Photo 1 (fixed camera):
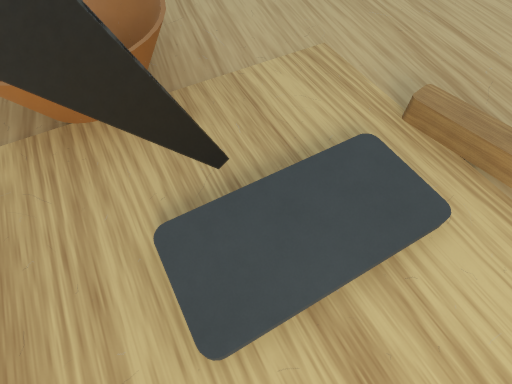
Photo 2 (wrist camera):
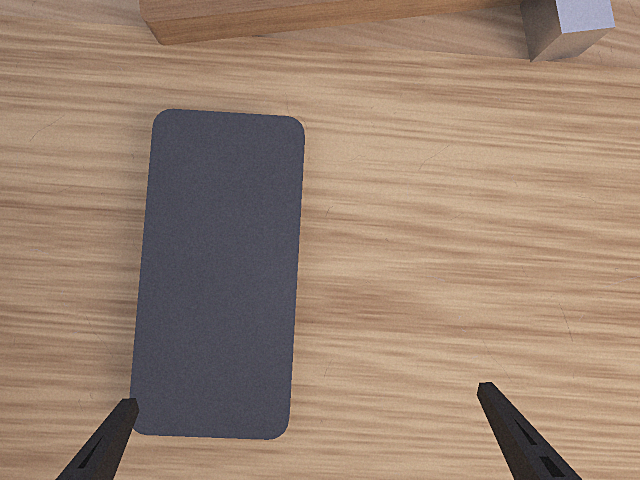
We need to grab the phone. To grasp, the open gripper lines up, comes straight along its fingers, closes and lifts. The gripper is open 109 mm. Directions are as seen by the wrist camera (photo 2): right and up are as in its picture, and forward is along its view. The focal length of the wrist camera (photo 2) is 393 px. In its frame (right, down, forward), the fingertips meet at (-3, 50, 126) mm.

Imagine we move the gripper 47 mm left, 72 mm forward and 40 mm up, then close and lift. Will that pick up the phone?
Yes

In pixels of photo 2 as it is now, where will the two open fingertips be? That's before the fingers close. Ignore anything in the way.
(111, 264) and (329, 257)

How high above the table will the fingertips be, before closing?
8 mm
